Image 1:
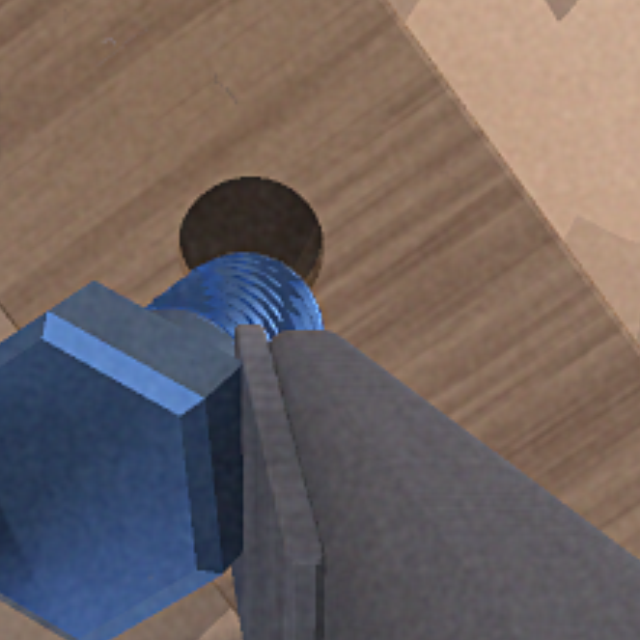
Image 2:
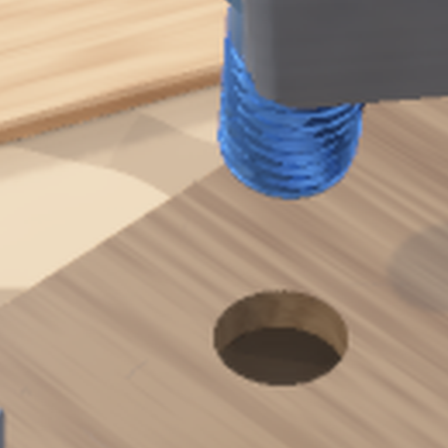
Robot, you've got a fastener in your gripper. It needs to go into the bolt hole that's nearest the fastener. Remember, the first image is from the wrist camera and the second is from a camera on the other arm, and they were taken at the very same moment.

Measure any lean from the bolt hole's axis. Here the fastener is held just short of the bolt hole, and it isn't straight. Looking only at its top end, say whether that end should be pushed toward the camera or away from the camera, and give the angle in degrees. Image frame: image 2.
Away from the camera, 17.5°
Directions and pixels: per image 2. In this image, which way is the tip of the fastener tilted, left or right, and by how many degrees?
Left, 3.2 degrees
